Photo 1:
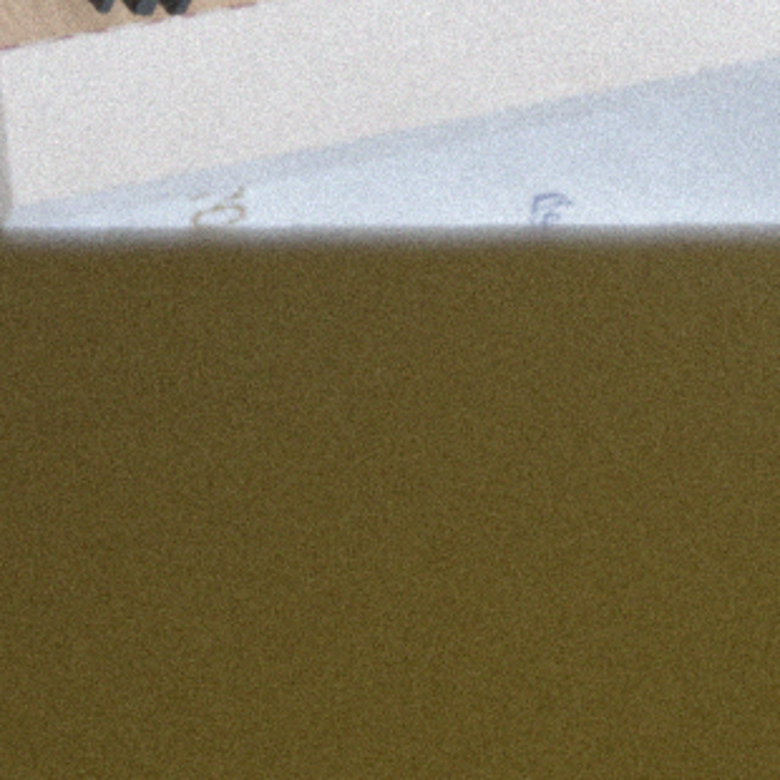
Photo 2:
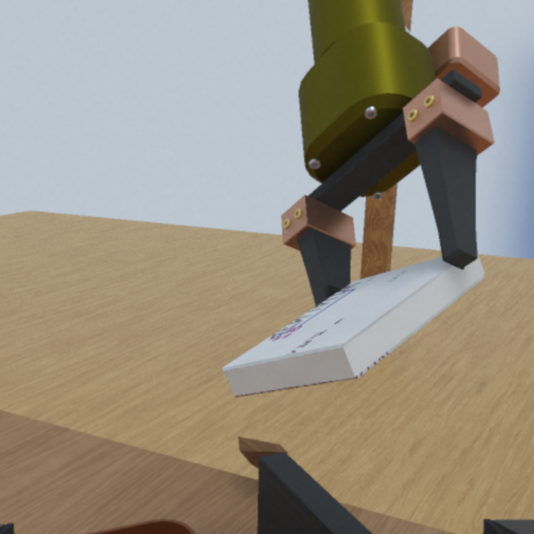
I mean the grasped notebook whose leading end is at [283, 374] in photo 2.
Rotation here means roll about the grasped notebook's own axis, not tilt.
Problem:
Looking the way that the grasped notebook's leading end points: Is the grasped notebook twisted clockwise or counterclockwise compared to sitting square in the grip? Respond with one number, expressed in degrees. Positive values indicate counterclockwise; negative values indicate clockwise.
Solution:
15

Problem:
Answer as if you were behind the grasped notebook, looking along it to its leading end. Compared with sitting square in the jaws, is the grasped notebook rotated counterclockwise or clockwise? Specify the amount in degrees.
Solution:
15° counterclockwise

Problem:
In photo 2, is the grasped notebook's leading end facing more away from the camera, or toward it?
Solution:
Toward

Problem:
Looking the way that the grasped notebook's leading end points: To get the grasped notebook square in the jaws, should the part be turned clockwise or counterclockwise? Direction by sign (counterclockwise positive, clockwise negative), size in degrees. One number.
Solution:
-15
